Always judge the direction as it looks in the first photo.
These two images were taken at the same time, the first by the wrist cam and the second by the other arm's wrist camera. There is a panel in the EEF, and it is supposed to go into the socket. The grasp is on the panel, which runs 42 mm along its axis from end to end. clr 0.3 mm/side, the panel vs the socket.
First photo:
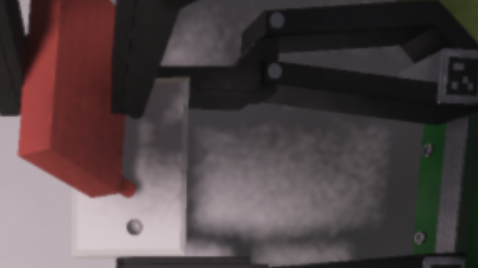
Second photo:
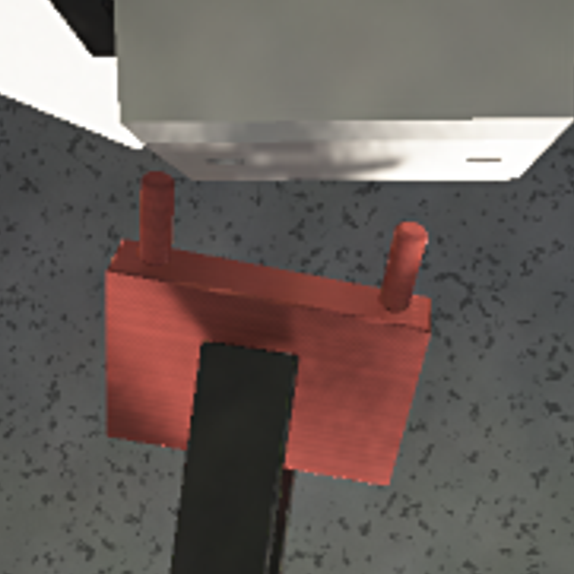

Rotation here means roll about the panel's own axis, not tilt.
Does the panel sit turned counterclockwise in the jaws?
No
